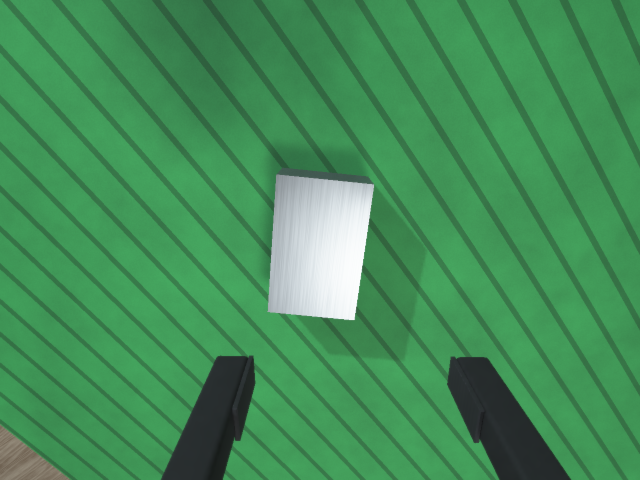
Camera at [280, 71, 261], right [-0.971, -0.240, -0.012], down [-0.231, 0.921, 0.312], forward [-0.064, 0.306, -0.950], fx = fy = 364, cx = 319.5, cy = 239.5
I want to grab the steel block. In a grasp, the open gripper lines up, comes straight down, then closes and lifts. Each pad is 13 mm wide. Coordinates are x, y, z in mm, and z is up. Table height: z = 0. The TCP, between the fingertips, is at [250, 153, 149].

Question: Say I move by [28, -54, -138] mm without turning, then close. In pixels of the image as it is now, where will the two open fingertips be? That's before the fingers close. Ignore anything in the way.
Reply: [266, 163] and [371, 163]

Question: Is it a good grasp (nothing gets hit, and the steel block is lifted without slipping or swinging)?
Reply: No.
